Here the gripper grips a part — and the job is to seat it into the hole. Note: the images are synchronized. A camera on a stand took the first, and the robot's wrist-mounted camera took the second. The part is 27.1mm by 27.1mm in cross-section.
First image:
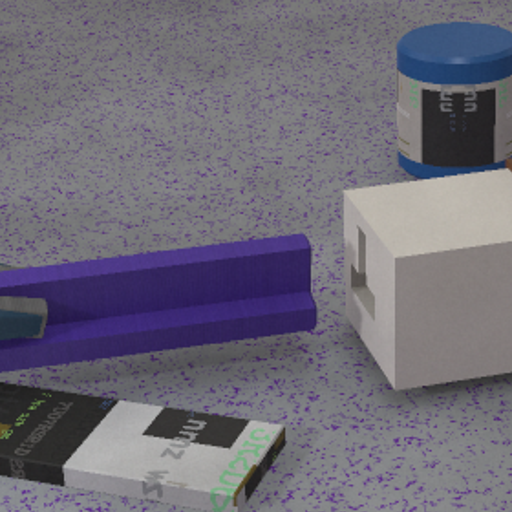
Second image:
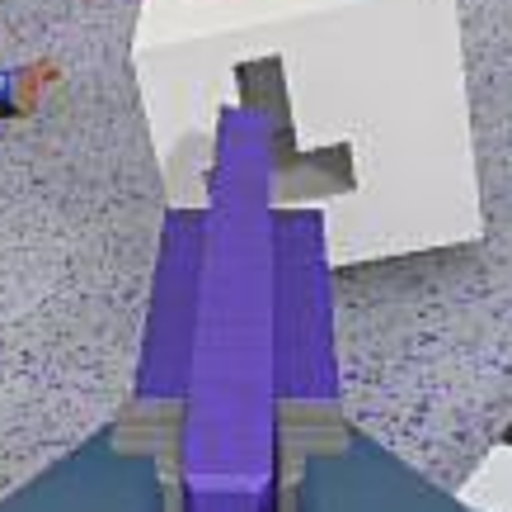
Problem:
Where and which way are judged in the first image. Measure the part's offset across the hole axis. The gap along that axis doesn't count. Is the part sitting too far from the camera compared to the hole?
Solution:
Yes

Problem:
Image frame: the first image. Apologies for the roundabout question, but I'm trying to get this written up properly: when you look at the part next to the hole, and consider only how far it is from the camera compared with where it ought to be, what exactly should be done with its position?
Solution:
Move it closer to the camera

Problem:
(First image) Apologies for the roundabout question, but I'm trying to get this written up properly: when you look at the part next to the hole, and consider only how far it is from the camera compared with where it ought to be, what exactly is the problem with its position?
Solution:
It's too far from the camera
